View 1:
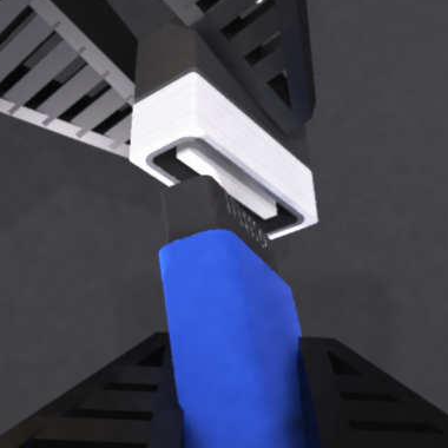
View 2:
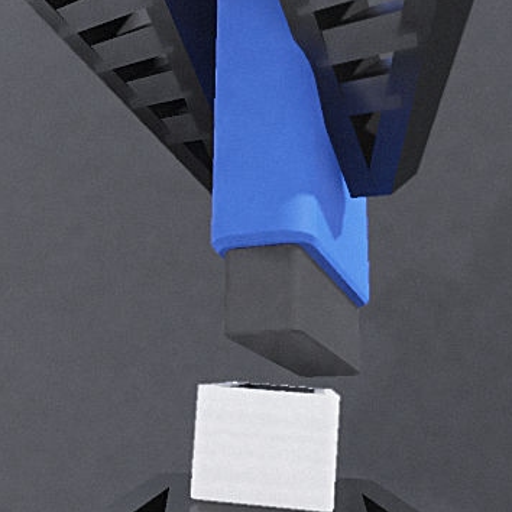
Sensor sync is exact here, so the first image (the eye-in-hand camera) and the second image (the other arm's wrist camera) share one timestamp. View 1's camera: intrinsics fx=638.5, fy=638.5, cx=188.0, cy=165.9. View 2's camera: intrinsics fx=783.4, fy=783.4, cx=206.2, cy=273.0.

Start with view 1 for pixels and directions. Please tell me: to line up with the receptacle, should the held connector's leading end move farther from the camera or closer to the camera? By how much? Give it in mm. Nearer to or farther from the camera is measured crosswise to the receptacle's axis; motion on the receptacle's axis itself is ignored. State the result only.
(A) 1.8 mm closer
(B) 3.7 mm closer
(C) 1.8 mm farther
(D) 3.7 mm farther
A

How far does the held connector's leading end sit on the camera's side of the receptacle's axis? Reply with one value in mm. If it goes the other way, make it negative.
-1.8

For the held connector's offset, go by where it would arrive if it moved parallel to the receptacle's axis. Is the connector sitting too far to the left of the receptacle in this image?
Yes

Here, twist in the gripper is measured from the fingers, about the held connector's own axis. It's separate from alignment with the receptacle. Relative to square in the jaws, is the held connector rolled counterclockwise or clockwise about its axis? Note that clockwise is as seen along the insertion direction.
counterclockwise

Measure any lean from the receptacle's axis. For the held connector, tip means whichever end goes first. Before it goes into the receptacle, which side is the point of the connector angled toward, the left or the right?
It's angled toward the left.

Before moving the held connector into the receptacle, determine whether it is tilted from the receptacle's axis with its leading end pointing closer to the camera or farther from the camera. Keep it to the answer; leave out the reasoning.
closer

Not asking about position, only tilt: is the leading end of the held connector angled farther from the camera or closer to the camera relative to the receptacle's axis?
closer

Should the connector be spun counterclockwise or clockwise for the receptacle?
Counterclockwise

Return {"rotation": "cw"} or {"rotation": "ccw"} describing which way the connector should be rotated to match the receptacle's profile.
{"rotation": "ccw"}

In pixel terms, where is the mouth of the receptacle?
(230,192)

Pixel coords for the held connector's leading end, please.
(221,217)

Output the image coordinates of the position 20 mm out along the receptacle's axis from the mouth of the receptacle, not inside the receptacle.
(235,319)

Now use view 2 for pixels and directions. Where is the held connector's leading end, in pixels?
(300,358)

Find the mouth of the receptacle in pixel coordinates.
(276,388)

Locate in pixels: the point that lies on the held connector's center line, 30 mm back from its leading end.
(298,102)

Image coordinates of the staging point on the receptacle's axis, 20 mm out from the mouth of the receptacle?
(288,201)

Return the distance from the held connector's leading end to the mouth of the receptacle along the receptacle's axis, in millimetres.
3.3 mm

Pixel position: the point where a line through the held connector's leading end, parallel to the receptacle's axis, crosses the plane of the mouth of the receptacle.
(298,389)

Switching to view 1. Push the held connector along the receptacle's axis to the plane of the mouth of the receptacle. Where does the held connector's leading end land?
(220,198)
